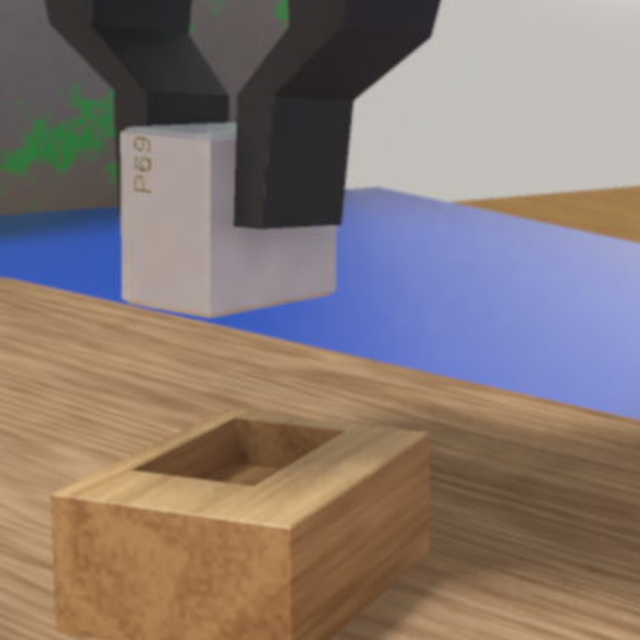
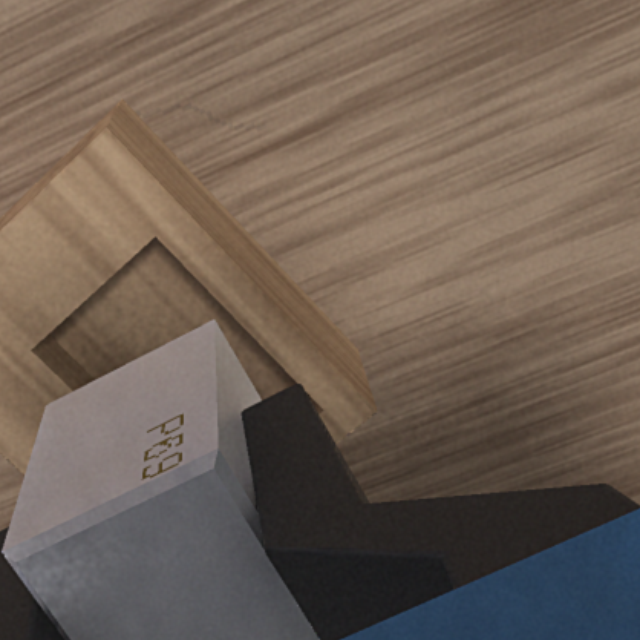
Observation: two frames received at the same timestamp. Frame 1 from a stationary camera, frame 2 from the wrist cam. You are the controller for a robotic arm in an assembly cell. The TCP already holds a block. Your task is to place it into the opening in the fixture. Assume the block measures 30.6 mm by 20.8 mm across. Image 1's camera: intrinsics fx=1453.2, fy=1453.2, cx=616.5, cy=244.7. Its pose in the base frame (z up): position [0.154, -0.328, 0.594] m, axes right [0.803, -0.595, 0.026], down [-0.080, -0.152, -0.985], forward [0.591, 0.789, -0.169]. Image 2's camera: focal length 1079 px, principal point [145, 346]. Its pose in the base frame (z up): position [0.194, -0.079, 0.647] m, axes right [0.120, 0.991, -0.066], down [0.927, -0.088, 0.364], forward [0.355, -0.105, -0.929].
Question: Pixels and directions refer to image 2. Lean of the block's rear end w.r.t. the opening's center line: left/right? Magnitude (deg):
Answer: 1° right
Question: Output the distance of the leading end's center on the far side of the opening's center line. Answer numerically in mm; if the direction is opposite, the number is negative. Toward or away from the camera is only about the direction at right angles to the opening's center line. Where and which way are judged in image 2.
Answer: -0.8
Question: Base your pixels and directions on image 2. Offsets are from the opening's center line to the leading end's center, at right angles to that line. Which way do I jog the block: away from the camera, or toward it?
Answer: away
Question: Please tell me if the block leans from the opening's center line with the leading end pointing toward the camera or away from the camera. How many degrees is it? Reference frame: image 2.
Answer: 1° toward
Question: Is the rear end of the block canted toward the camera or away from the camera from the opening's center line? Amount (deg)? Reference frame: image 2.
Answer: 1° away
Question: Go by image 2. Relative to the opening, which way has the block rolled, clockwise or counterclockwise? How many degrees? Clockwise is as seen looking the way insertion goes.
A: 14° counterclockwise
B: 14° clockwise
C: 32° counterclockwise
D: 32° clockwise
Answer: B
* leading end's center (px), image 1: [232, 299]
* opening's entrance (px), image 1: [243, 449]
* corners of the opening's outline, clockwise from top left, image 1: [130, 470], [235, 417], [345, 431], [253, 486]
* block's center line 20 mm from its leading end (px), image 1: [232, 186]
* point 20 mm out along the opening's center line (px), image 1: [241, 339]
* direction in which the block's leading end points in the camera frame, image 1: [-0.04, 0.99, 0.14]
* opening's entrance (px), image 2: [177, 380]
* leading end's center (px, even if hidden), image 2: [197, 469]
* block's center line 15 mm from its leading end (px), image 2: [197, 544]
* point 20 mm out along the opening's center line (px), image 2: [171, 447]
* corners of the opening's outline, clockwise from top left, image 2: [30, 350], [155, 236], [324, 410], [197, 511]
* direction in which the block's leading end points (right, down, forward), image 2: [0.05, -0.39, 0.92]
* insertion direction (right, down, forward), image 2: [0.07, -0.36, 0.93]
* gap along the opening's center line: 26.7 mm
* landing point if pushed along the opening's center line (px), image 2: [202, 376]
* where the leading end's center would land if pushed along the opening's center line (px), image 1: [234, 445]
